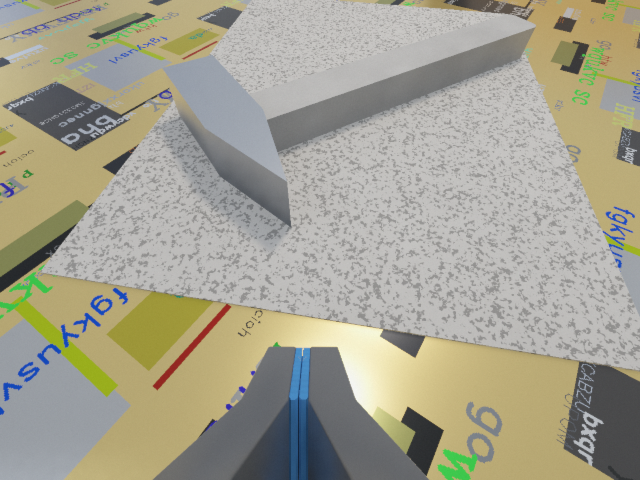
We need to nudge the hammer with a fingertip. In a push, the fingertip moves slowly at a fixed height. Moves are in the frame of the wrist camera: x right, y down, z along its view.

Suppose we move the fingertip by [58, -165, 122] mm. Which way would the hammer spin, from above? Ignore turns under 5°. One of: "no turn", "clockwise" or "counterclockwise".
counterclockwise

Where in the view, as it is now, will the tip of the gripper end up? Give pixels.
[399, 59]

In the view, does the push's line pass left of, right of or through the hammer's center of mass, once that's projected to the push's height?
Right of it

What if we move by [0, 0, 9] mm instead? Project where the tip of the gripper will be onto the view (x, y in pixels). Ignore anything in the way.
[304, 369]
